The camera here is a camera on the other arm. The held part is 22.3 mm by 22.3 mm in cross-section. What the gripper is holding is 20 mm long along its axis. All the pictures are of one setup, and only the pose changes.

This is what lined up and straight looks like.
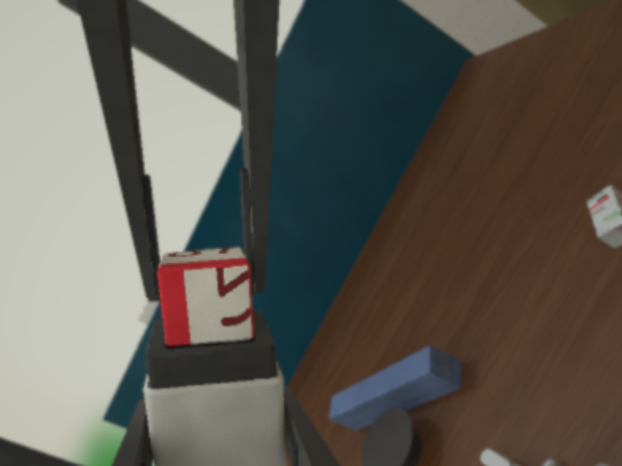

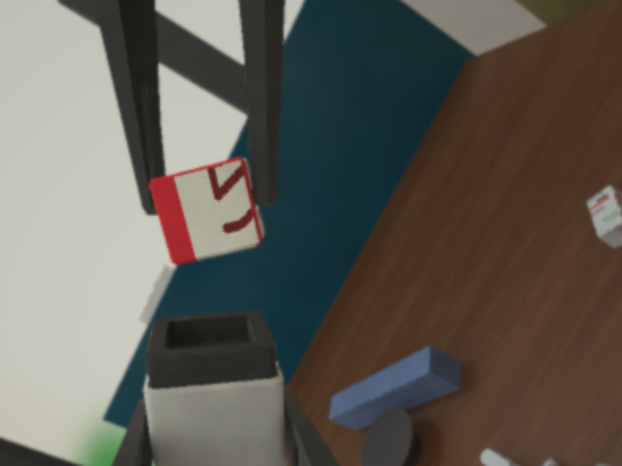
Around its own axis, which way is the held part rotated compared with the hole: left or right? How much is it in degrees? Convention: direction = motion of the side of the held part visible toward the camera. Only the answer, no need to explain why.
9° left

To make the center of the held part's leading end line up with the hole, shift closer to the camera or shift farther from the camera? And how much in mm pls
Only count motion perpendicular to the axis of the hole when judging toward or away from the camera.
1.3 mm farther

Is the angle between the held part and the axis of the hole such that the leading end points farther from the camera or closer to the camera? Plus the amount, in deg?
3° closer
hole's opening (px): [209, 330]

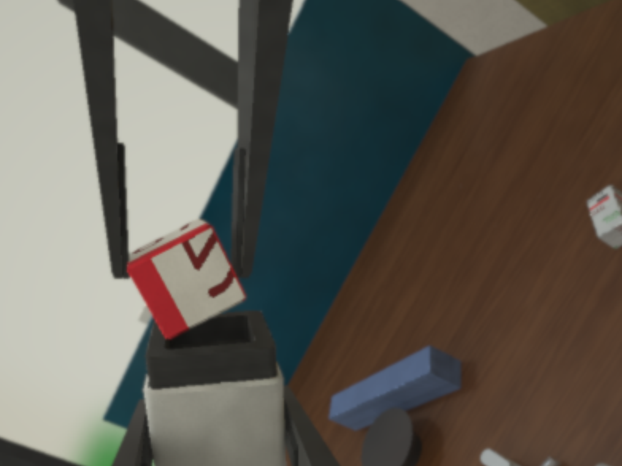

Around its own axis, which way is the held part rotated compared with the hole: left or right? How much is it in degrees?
7° right

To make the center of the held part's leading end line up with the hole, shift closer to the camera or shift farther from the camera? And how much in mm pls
2.8 mm farther

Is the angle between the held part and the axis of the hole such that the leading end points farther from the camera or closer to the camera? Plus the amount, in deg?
1° farther
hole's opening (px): [209, 330]

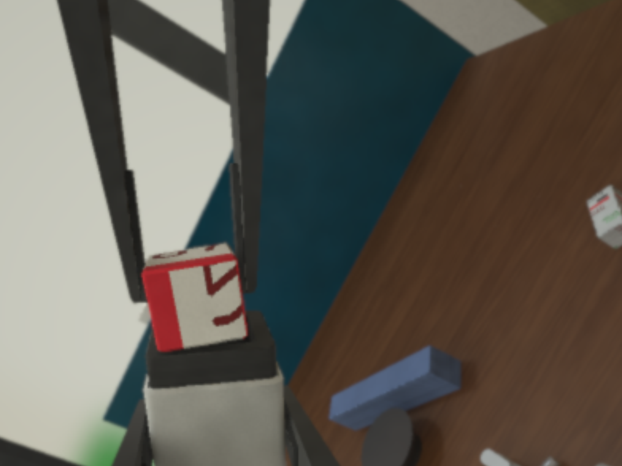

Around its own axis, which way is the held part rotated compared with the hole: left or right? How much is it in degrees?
2° right

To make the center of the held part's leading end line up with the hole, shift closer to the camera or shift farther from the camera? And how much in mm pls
5.0 mm farther
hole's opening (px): [209, 330]

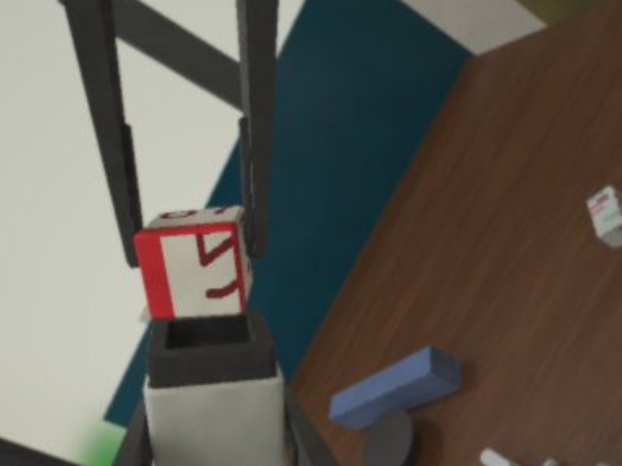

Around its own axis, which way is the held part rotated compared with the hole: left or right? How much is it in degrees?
12° left

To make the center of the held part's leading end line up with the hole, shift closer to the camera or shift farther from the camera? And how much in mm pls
8.6 mm farther

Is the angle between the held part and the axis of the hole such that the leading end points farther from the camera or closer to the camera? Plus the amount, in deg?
6° farther
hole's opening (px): [209, 330]

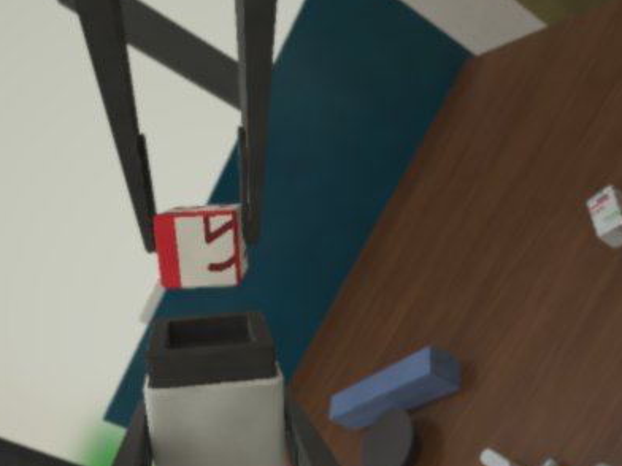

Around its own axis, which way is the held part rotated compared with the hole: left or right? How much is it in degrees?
13° left

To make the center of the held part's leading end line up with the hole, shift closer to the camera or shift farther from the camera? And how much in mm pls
17.7 mm closer

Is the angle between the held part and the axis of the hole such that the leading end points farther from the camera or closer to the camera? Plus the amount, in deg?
0°
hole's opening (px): [209, 330]

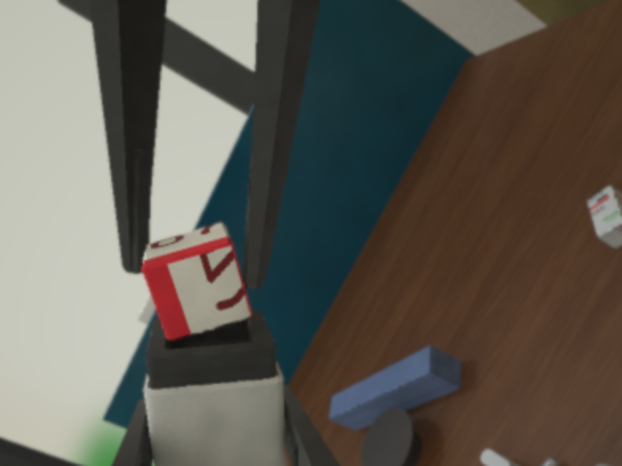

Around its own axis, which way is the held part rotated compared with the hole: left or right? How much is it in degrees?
1° right

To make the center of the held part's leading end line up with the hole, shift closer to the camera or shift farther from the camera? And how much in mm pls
0.2 mm farther

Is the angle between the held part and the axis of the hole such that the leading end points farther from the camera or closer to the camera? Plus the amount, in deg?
6° farther
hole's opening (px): [209, 330]

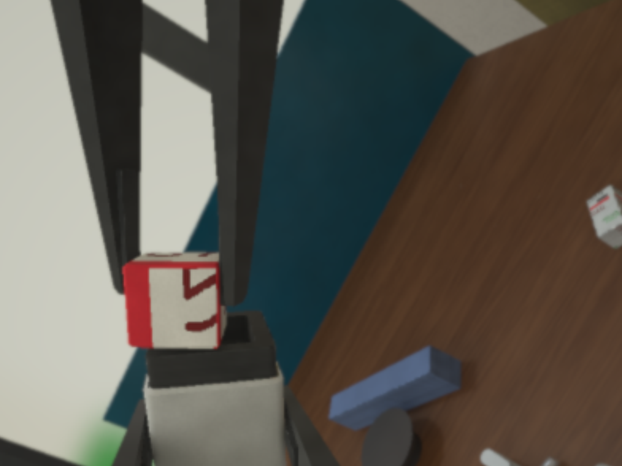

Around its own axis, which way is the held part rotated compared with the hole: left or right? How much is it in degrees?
8° left

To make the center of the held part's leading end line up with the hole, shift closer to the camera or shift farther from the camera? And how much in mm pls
5.4 mm farther

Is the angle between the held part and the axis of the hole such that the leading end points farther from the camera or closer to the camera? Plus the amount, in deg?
2° closer
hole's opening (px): [209, 330]
